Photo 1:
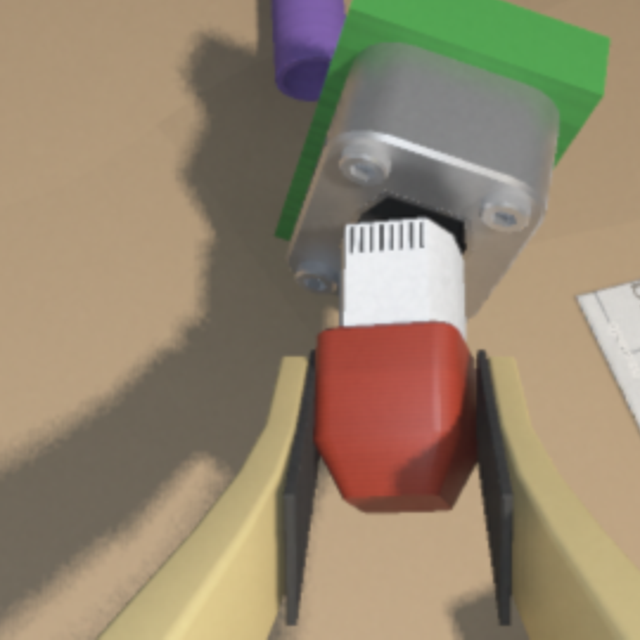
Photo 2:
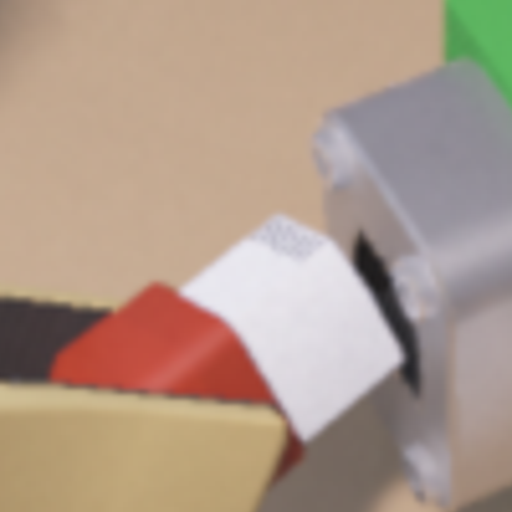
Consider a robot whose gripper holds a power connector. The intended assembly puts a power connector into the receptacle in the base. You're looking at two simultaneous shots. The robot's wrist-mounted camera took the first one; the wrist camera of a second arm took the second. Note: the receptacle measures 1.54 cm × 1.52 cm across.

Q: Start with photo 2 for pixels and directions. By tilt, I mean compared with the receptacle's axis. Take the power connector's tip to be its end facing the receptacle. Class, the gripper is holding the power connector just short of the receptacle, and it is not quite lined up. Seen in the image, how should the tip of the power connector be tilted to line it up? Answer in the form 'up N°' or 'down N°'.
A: down 16°
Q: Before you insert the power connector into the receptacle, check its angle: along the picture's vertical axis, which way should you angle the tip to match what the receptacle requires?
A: Down
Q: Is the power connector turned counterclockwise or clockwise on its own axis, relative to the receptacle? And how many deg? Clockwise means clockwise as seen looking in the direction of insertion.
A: 26° counterclockwise
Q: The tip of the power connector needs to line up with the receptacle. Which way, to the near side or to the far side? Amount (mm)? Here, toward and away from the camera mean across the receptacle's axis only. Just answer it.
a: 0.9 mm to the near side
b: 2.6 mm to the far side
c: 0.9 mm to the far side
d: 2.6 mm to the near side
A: b
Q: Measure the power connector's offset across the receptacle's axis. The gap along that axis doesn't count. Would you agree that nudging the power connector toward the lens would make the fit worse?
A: Yes
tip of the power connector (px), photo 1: [398, 242]
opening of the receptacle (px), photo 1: [411, 236]
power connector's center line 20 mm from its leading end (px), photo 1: [398, 397]
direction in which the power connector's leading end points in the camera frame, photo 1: [0.00, -0.86, 0.52]
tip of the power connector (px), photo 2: [336, 282]
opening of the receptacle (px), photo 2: [386, 308]
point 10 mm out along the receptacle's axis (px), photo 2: [297, 346]
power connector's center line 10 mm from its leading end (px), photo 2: [260, 343]
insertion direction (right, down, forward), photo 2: [0.86, -0.34, 0.38]
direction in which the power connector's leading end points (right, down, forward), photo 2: [0.70, -0.58, 0.42]
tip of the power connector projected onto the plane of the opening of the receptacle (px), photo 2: [375, 266]
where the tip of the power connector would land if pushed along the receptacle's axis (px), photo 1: [405, 214]
